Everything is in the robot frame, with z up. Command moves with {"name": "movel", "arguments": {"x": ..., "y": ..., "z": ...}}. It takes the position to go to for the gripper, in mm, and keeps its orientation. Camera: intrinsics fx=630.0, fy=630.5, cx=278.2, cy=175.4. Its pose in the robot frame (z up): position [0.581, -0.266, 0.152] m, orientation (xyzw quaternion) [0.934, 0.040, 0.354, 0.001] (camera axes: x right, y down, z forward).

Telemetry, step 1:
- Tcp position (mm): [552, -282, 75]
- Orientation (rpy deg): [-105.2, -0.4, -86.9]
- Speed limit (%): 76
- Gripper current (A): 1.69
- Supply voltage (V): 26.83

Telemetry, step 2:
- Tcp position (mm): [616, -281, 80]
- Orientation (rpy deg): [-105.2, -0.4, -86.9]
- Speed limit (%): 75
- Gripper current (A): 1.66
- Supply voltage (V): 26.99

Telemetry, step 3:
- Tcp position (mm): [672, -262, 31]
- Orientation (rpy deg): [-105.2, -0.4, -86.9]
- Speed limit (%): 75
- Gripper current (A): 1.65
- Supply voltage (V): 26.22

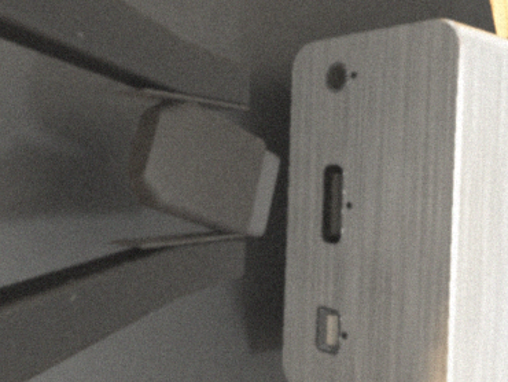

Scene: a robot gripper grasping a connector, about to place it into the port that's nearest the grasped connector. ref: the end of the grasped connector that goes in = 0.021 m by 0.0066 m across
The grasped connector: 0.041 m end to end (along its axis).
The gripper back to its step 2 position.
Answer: {"name": "movel", "arguments": {"x": 616, "y": -281, "z": 80}}
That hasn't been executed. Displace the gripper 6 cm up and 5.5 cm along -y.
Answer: {"name": "movel", "arguments": {"x": 672, "y": -317, "z": 91}}
